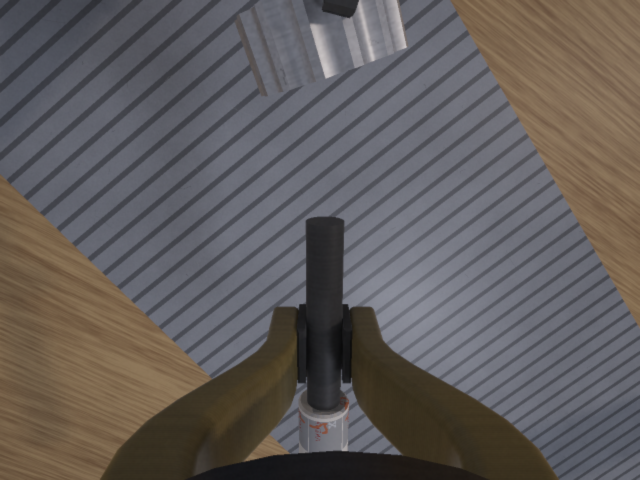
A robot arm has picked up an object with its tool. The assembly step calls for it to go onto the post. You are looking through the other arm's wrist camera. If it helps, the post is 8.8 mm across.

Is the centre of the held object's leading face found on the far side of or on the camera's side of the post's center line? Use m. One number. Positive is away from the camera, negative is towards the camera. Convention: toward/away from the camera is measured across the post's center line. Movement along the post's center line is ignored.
-0.0021

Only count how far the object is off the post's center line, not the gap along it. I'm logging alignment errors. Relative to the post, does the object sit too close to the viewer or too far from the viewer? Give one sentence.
It sits too close to the viewer.

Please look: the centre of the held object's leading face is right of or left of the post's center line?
right

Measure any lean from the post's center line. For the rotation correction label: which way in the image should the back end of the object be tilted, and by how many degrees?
Right, 18°

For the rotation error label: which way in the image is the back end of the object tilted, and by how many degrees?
Left, 18°

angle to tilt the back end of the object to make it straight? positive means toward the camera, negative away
-7°

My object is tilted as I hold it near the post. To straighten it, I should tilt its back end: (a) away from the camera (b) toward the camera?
a
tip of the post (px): [325, 221]
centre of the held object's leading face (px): [333, 71]
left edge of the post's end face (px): [305, 220]
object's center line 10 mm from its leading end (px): [317, 16]
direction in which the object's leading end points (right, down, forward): [0.31, 0.86, 0.40]
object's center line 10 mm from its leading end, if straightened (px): [333, 14]
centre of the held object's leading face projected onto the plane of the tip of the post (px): [331, 223]
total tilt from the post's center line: 19°
